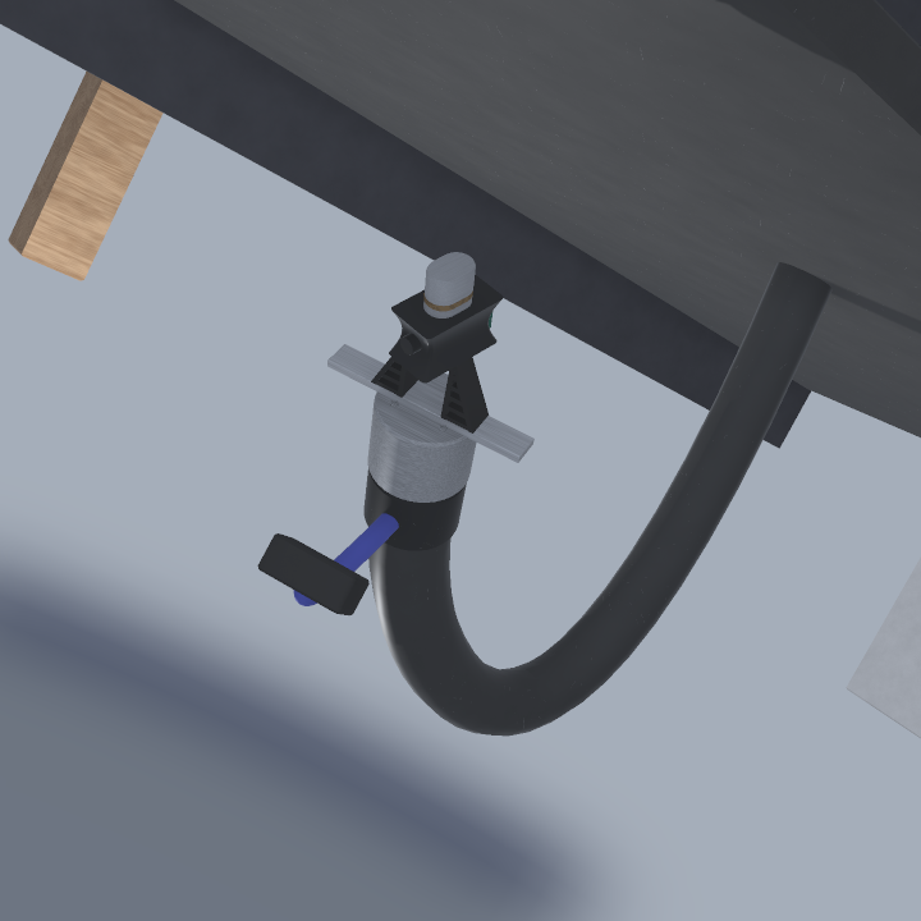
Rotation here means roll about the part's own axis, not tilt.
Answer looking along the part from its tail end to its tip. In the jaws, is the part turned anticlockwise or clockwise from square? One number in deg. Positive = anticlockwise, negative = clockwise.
18
